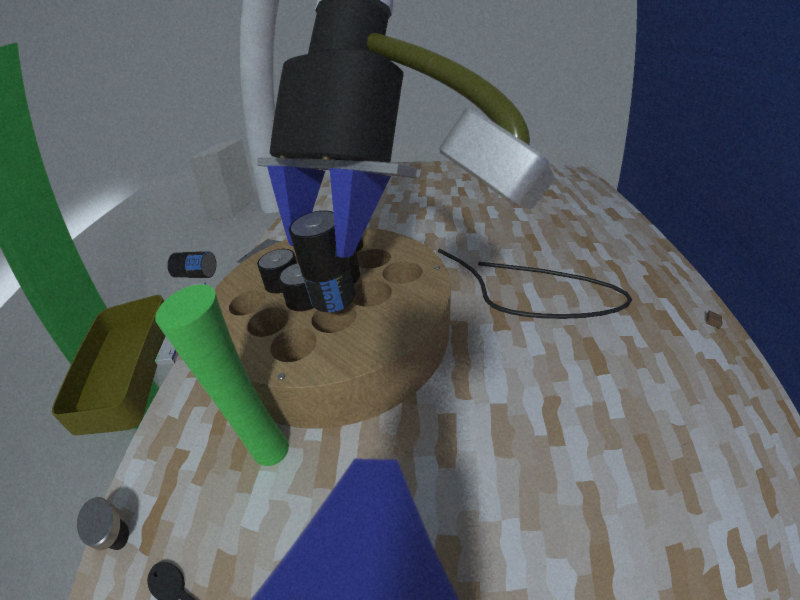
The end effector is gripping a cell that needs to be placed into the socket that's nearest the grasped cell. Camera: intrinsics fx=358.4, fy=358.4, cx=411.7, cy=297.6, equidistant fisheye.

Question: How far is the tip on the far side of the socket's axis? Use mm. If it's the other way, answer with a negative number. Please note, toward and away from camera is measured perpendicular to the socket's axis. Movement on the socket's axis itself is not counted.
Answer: +5.9
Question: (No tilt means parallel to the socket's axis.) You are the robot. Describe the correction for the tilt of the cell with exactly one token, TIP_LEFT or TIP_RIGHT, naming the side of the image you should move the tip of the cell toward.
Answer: TIP_LEFT
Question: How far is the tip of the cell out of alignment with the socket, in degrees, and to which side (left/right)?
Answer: 2.1 degrees, right
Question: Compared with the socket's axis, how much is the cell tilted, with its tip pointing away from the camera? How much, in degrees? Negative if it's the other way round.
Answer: +3.9
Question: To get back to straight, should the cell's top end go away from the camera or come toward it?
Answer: Away
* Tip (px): (333, 296)
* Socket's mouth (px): (333, 317)
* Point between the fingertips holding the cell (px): (319, 250)
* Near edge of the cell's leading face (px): (336, 311)
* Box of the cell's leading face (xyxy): [310, 281, 355, 312]
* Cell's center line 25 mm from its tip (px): (325, 269)
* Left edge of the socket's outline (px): (311, 322)
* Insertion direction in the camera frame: [0.05, 0.79, 0.61]
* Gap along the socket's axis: 13.7 mm
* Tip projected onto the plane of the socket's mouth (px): (336, 311)
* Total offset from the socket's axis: 6.6 mm
